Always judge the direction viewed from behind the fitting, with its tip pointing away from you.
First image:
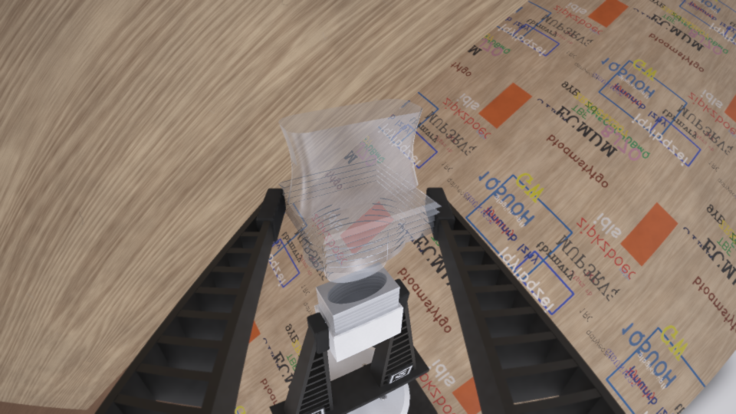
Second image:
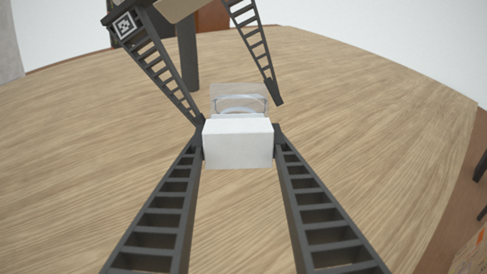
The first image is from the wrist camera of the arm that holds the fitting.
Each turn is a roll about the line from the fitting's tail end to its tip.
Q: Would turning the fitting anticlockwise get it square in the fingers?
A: No
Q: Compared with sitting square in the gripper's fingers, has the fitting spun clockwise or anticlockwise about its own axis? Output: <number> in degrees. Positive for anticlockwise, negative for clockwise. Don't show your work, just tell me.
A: 27.2
